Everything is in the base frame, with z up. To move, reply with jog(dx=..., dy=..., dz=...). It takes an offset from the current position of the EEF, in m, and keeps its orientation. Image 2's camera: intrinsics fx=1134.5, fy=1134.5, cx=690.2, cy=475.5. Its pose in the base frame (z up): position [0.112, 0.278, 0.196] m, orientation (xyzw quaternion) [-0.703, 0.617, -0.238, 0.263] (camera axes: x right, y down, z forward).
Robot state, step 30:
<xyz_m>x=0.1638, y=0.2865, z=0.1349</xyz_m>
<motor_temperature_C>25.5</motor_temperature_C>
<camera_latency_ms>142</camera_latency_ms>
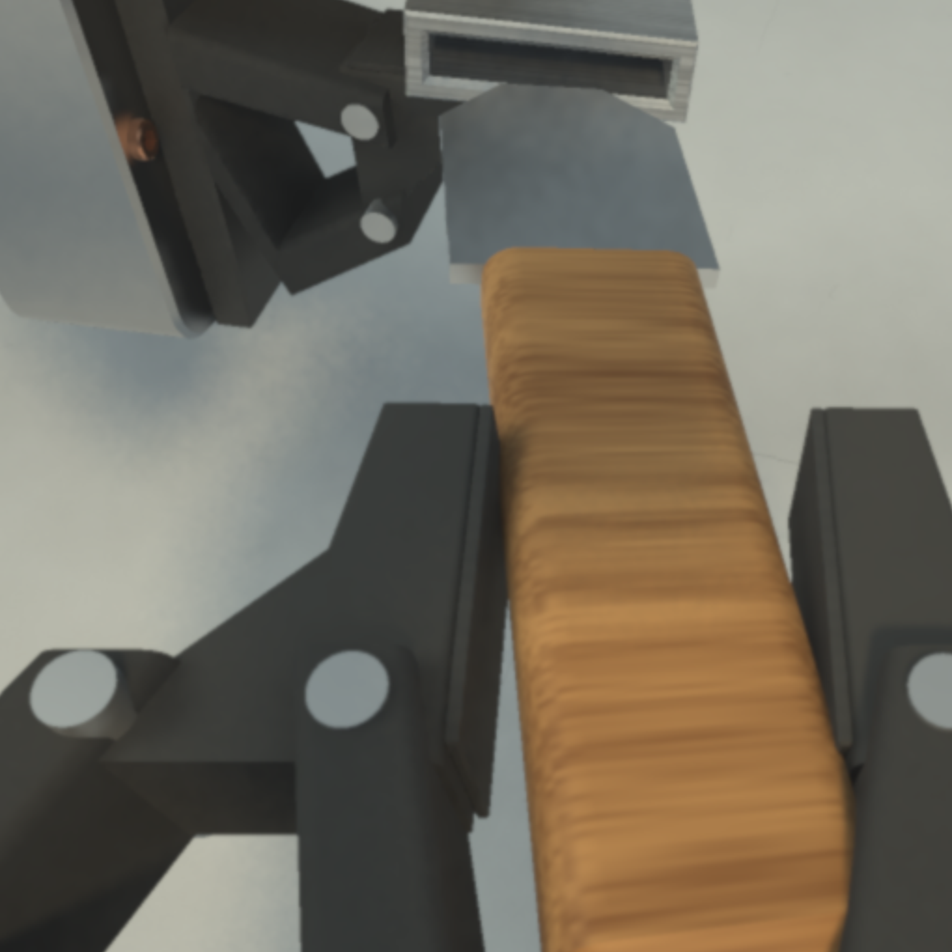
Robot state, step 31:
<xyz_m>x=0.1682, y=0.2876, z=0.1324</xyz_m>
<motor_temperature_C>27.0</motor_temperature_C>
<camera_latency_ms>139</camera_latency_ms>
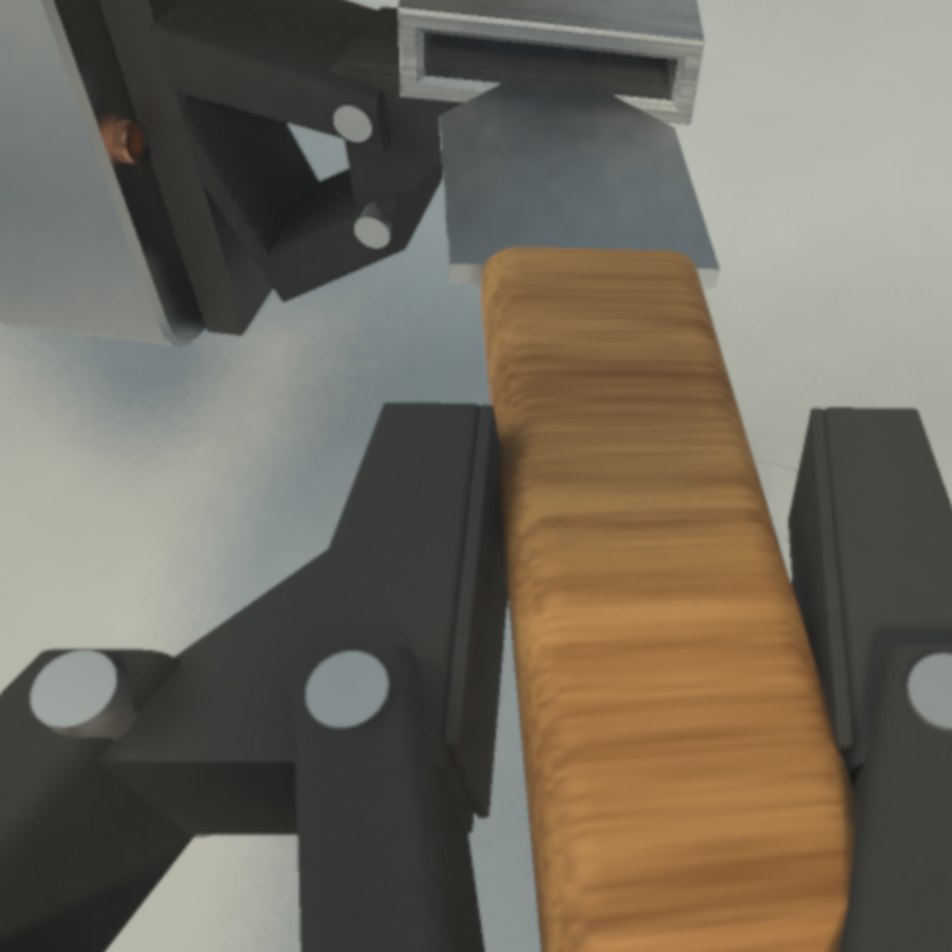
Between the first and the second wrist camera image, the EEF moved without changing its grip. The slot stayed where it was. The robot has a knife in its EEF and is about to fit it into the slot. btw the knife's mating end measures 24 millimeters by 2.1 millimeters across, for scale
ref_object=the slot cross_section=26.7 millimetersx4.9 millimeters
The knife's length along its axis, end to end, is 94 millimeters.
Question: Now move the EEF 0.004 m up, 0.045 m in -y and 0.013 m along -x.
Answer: jog(dx=-0.0130, dy=-0.0450, dz=0.0040)
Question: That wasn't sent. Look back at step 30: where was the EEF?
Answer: x=0.1638, y=0.2865, z=0.1349
